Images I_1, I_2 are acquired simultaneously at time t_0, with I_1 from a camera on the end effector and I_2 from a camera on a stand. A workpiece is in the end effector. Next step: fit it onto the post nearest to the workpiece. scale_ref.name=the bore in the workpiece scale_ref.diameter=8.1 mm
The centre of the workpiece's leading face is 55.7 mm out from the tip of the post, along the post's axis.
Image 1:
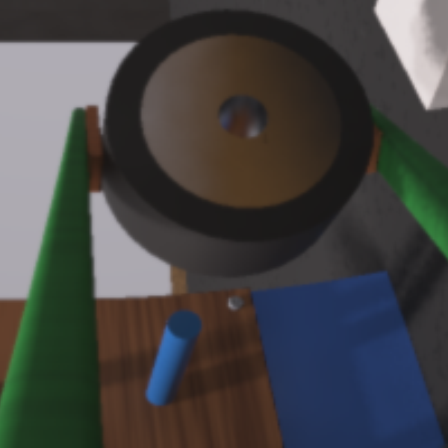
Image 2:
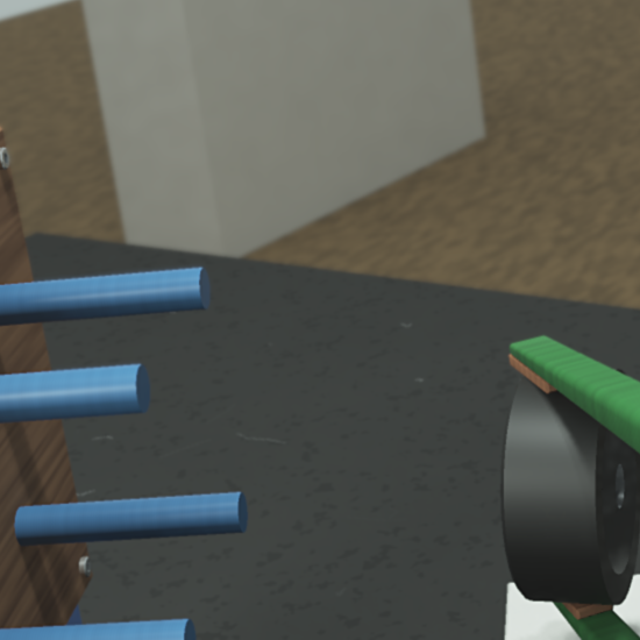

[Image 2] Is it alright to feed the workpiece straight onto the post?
No. Swing the workpiece's tail end 5° up in the image and 10° farther from the camera, pivoting on its leading end. Shift the workpiece 2.0 mm down in the image and 4.1 mm closer to the camera. Then push it straight on.
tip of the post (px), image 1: (184, 324)
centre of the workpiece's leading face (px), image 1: (223, 164)
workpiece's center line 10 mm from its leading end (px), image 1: (234, 137)
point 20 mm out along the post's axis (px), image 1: (197, 283)
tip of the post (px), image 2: (242, 512)
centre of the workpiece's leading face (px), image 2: (529, 483)
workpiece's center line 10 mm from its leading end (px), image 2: (581, 484)
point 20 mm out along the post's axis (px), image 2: (343, 505)
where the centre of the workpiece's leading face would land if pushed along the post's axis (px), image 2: (247, 501)
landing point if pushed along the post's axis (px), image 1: (182, 307)
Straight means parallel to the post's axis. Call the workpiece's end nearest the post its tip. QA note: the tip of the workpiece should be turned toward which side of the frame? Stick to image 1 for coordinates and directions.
Right
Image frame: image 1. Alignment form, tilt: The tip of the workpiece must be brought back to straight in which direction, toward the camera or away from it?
The tip must be brought back 11° toward the camera.
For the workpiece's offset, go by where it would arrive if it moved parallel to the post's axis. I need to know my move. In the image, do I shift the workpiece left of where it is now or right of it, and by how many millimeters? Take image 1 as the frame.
Right of it, 1.6 mm
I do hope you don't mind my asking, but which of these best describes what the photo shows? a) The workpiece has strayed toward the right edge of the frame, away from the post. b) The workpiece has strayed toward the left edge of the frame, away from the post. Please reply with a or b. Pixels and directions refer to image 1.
b
